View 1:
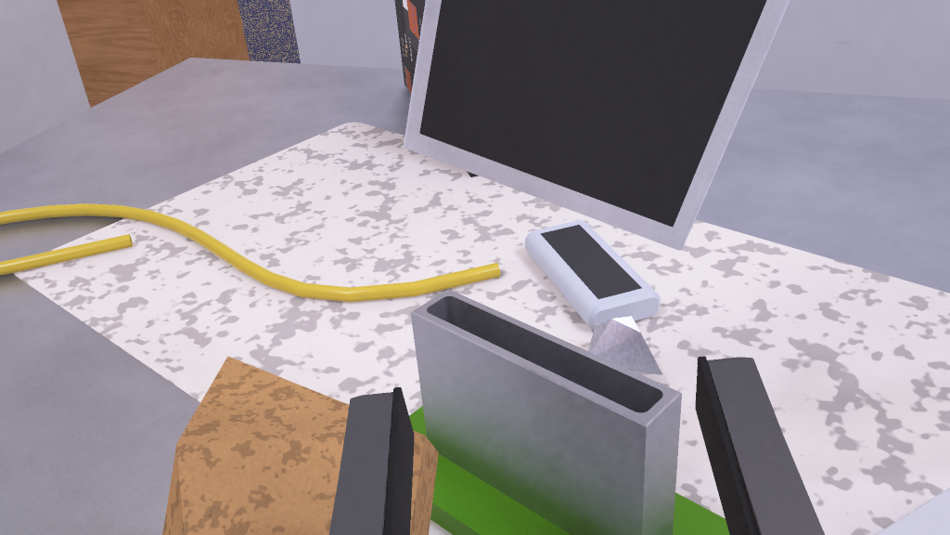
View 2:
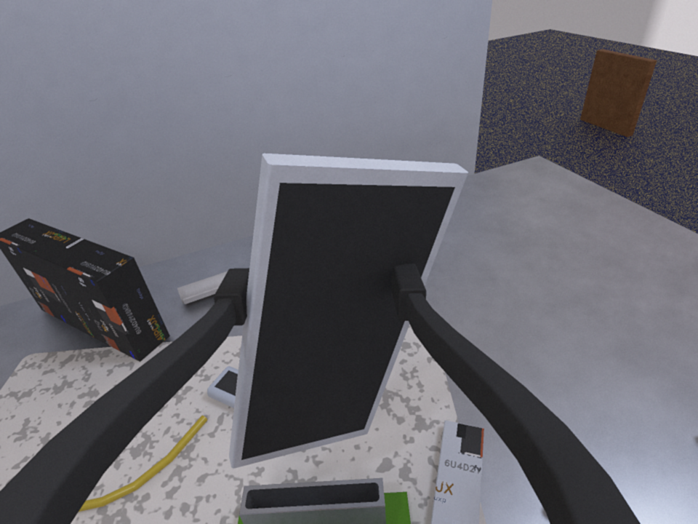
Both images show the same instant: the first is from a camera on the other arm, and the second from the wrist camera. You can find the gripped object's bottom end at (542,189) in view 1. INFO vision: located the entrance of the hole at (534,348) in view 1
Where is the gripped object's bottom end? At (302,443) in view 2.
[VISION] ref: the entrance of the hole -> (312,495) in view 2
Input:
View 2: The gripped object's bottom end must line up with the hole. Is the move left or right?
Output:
Left
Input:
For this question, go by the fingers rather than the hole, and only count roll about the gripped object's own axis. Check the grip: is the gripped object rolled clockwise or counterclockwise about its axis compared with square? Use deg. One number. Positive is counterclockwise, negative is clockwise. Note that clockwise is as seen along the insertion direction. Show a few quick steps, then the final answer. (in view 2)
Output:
Across its tip, its midline runs from (230,461) to (365,427)
Square in the fingers, that would run from (230,435) to (371,450)
So it's rolled about 22° counterclockwise
=> +22
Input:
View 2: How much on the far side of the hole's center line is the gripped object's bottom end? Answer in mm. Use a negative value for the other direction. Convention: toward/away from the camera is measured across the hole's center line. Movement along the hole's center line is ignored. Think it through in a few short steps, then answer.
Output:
View 2: tip at (302,443), hole at (312,495)
View 1: tip at (542,189), hole at (534,348)
Let g be the gap along the axis, d the offset away from view 2's camera, and s the offset to the right in view 2
s ≈ 1.8 mm
In view 2 it looks 22.0 mm out along the axis: 0.44 g + 0.9 d - 0.01 s = 22.0
In view 1 it looks 35.1 mm out along the axis: 0.8 g + 0.54 d - 0.24 s = 35.1
Solving: g = 41.6 mm, d = 4.1 mm
=> +4.1
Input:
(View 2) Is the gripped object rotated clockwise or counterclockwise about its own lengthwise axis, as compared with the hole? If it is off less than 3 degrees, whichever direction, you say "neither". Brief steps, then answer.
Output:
Across its tip, its midline runs from (230,461) to (365,427)
Matched to the hole, that would run from (230,435) to (371,450)
So it's rolled about 22° counterclockwise
=> Counterclockwise
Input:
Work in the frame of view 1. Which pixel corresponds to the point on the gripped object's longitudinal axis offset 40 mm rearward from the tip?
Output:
(589,22)
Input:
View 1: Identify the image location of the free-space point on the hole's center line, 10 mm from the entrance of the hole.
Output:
(533,314)
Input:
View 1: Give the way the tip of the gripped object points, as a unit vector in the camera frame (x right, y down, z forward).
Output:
[-0.18, 0.76, 0.63]
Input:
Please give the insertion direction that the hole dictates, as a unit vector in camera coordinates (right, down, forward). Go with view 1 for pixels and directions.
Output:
[0.07, 0.86, 0.51]
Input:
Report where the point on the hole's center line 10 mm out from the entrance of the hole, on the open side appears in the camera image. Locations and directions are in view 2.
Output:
(309,486)
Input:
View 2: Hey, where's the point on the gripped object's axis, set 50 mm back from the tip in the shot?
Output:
(321,369)
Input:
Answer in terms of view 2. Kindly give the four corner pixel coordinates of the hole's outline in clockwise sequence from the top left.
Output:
(247,489), (378,482), (379,501), (244,509)
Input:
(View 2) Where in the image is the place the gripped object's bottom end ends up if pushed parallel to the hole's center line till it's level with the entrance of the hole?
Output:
(313,486)
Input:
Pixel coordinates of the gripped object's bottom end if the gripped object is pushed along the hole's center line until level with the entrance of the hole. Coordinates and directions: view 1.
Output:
(547,340)
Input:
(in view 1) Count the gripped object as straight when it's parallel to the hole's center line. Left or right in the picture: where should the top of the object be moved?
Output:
Left
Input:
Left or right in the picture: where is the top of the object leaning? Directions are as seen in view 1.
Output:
Right
